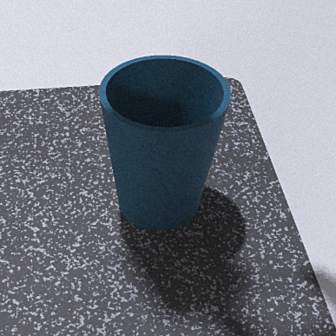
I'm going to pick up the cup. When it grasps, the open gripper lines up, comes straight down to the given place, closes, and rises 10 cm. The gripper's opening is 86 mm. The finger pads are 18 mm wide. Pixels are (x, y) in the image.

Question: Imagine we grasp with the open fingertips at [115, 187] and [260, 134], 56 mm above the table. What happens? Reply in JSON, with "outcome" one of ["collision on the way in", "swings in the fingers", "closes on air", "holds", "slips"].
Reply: {"outcome": "slips"}
